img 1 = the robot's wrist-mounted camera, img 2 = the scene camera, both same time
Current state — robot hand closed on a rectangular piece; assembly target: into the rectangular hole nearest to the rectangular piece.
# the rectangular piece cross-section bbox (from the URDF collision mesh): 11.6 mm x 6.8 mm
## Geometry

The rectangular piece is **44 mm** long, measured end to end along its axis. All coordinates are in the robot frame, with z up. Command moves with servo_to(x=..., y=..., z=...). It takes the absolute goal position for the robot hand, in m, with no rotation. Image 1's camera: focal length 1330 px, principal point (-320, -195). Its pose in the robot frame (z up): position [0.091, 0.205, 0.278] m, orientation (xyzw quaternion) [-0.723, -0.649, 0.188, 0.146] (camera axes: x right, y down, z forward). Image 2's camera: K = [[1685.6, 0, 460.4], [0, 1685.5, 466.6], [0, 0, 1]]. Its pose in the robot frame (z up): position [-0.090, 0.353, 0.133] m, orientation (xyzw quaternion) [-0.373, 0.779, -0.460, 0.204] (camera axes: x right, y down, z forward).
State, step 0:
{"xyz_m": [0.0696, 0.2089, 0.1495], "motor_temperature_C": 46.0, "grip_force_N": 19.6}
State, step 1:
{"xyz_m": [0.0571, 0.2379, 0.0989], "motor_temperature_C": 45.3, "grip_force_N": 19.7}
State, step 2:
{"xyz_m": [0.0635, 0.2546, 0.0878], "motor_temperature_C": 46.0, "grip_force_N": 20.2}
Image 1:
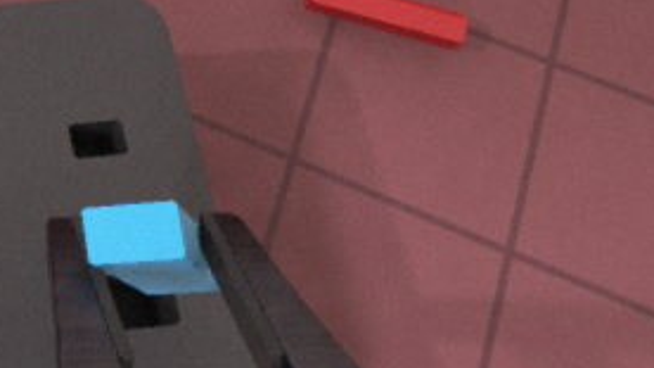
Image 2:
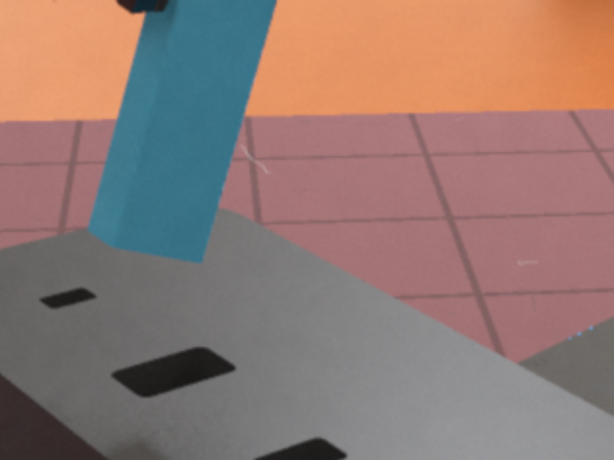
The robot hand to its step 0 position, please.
servo_to(x=0.0696, y=0.2089, z=0.1495)
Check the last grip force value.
20.2 N
